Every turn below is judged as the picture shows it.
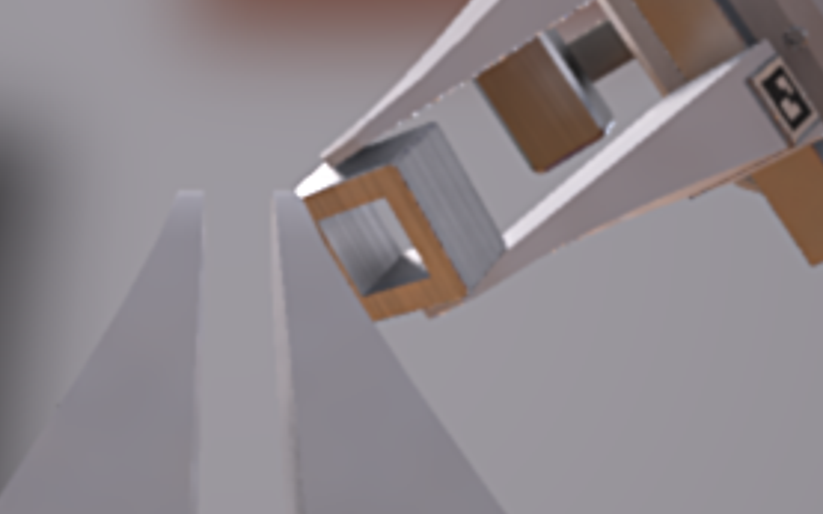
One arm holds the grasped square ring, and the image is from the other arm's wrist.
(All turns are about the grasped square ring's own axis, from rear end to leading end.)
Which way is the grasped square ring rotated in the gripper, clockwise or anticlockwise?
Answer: clockwise
